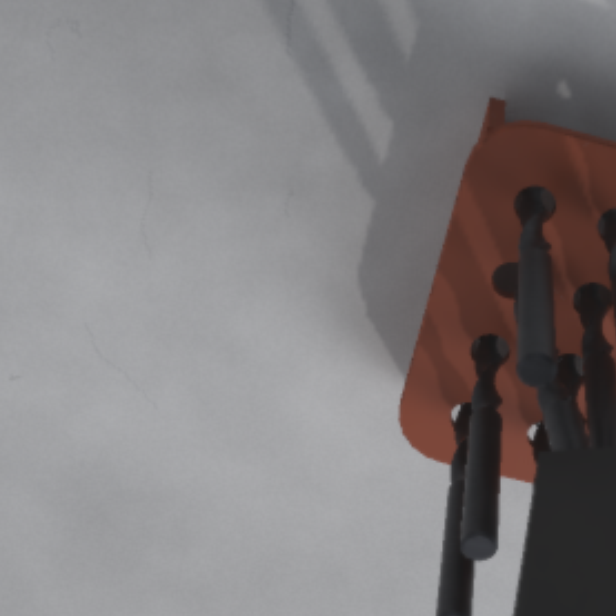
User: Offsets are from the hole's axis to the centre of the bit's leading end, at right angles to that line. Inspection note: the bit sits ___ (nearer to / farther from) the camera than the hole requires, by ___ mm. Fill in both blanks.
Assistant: Nearer to, 1 mm

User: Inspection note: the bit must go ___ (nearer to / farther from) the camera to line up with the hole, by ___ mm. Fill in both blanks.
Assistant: Farther from, 1 mm

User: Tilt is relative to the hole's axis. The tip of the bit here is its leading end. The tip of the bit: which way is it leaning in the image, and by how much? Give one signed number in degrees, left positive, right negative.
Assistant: 8°

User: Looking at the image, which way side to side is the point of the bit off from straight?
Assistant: Left

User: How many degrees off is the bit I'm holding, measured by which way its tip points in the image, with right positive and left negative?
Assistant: -8°

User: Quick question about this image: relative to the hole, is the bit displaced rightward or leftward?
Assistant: It's displaced rightward.
